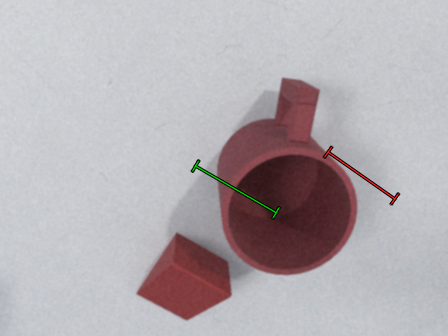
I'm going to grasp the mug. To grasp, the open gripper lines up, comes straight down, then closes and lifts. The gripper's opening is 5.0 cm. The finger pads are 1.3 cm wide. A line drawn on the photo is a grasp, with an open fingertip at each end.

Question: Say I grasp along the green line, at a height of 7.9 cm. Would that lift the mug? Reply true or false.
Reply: true
